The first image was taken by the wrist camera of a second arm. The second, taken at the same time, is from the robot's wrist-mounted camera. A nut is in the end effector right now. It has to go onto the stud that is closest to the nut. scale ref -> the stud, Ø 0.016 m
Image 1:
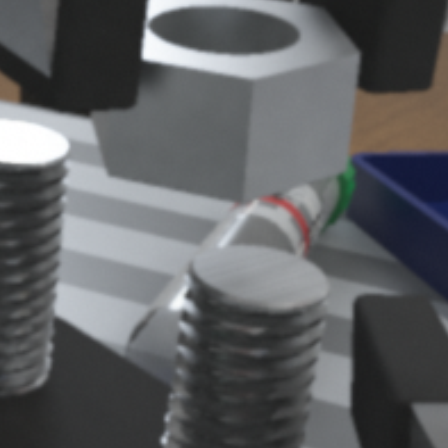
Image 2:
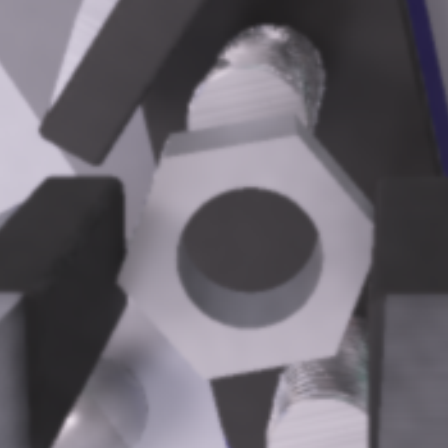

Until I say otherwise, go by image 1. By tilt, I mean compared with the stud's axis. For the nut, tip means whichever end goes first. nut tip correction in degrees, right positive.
-3

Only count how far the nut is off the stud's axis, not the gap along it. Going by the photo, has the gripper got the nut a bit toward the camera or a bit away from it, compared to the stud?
A bit away from the camera, 7 mm.

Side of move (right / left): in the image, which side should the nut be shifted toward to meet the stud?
Right

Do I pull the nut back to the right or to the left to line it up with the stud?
right

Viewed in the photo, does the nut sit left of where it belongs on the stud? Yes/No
Yes

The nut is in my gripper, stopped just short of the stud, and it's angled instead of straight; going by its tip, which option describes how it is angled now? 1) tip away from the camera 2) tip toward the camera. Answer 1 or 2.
1

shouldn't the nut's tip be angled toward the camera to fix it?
yes
